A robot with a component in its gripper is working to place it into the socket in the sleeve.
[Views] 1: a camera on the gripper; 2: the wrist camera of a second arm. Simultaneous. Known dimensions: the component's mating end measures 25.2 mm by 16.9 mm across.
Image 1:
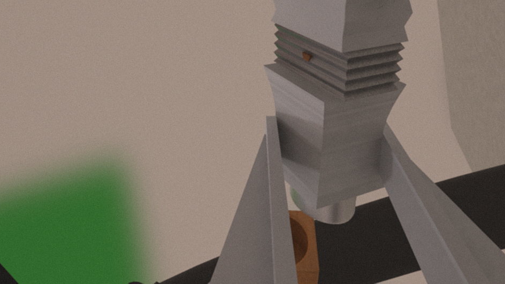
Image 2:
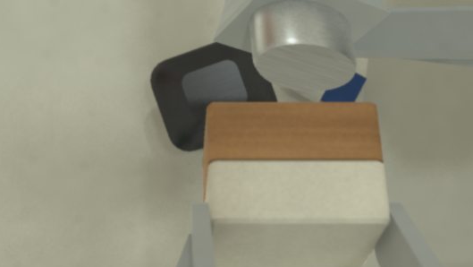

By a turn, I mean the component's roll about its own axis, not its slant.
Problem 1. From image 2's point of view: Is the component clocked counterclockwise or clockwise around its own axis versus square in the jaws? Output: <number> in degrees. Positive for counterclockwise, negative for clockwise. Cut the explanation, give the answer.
-27
